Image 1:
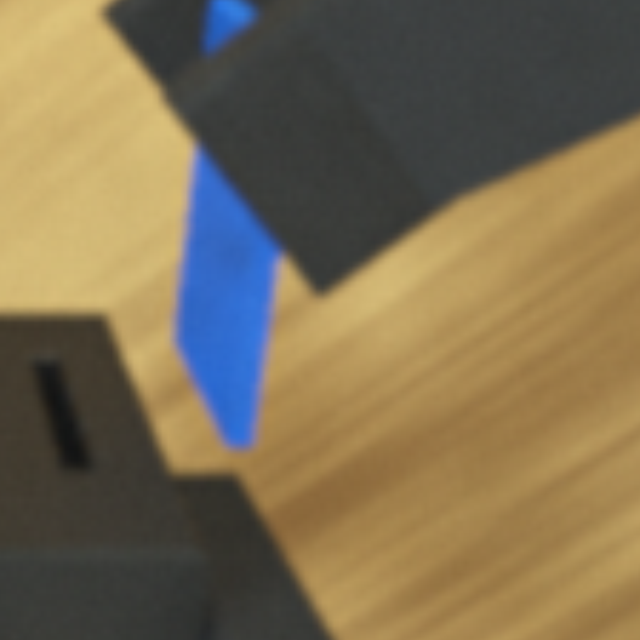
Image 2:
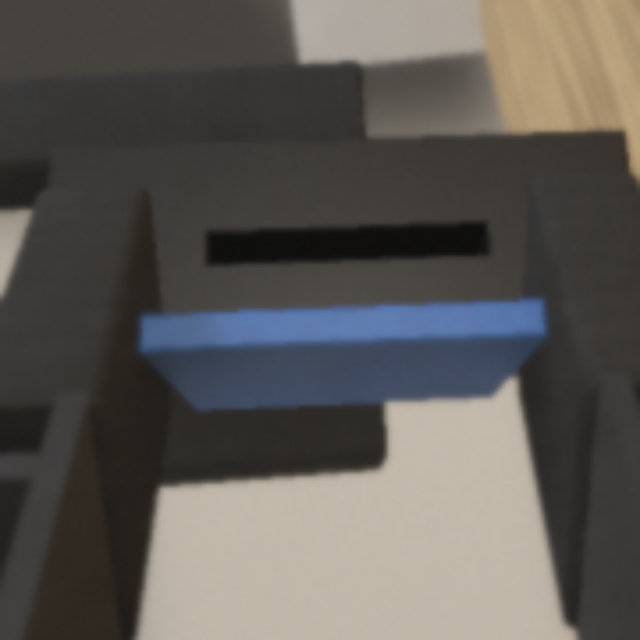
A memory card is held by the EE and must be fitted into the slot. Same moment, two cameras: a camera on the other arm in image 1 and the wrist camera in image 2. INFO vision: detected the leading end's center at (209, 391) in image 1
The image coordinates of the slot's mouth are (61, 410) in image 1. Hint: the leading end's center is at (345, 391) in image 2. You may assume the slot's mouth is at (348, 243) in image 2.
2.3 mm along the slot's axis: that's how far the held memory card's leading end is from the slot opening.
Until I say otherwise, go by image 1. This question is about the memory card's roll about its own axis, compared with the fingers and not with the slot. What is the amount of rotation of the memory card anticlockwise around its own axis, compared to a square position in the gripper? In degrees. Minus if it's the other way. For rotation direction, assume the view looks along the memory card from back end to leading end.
0
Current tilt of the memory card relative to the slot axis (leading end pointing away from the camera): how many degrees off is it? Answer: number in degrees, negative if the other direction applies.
0
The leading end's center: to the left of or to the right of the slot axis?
right
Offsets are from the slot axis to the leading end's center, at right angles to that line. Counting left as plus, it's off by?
-12.7 mm
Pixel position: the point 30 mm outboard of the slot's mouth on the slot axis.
(88, 76)
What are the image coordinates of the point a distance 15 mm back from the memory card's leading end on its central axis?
(229, 228)
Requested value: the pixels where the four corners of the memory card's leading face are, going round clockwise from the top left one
(172, 340), (194, 340), (251, 449), (226, 448)
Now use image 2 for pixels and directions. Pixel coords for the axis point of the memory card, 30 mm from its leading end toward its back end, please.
(344, 330)
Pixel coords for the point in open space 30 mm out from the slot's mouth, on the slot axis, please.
(348, 138)
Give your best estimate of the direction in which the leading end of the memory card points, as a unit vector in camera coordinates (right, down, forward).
[-0.03, 0.38, 0.92]
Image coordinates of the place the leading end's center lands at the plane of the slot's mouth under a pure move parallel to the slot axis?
(345, 394)
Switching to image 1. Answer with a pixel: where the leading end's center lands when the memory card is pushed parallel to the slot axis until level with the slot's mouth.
(206, 414)
